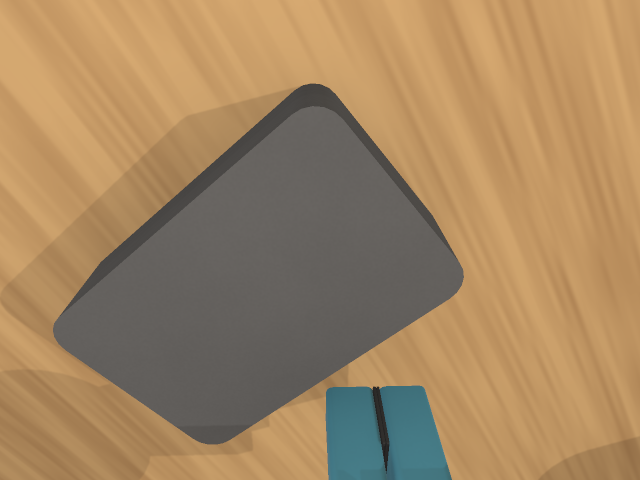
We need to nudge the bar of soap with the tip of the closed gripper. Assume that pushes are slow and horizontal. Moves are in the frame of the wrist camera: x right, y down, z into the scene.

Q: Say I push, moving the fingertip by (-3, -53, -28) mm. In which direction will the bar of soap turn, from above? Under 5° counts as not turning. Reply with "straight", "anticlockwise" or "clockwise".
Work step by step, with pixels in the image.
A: The push goes from (374, 404) to (376, 228).
In the image, it goes mostly up.
The center of mass is at (259, 278). Projected to the push's height, it's at (257, 291).
The push's line passes right of the center of mass.
Pushing up, right of the center of mass, turns it counterclockwise.
Answer: anticlockwise

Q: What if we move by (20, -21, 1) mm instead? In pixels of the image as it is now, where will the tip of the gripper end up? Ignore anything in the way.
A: (437, 336)

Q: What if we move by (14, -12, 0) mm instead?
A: (421, 367)

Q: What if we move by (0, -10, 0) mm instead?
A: (374, 370)
